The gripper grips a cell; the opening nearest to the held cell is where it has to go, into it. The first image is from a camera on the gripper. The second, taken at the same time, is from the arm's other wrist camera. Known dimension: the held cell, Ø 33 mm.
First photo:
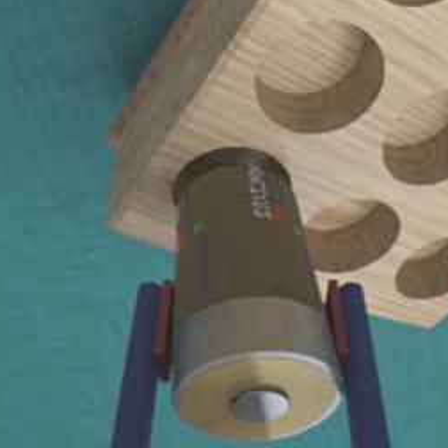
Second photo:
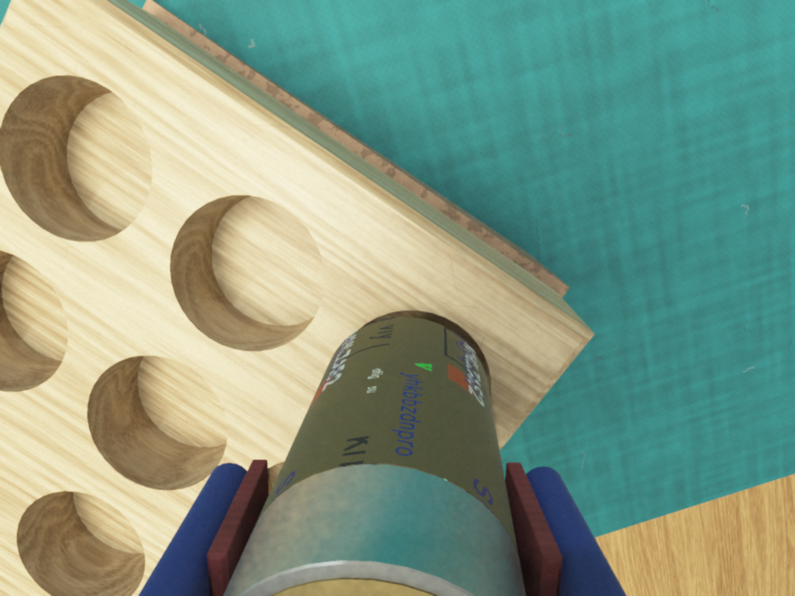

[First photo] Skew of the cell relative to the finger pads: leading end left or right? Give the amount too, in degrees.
left, 4.7°

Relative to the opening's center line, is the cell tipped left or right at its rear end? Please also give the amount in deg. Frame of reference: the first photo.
left, 0.8°

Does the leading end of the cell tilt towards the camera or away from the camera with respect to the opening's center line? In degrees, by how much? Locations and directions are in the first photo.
away, 5.5°

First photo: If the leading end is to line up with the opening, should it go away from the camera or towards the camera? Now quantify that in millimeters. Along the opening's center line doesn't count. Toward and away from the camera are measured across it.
towards, 1.4 mm

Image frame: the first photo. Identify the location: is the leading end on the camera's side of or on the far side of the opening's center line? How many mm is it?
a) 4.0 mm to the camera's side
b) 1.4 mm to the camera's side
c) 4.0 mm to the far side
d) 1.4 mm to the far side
d
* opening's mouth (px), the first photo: (232, 193)
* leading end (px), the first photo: (237, 214)
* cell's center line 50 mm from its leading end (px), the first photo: (253, 360)
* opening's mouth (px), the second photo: (412, 386)
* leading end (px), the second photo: (405, 392)
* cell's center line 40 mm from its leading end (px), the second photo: (387, 539)
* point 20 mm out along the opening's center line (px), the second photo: (404, 428)
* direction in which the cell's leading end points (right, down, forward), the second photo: [0.07, -0.31, 0.95]
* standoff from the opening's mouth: 7.1 mm
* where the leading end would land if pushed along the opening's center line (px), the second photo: (408, 379)
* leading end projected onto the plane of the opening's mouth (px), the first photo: (235, 197)

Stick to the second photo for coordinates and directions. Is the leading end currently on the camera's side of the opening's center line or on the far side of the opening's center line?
camera's side

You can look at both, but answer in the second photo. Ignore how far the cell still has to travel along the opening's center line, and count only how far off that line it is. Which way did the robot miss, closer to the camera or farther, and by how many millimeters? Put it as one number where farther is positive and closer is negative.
-1.2 mm

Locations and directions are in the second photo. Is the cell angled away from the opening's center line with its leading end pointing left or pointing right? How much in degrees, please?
left, 2.0°

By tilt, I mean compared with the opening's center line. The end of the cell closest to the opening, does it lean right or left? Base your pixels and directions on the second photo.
It leans left.
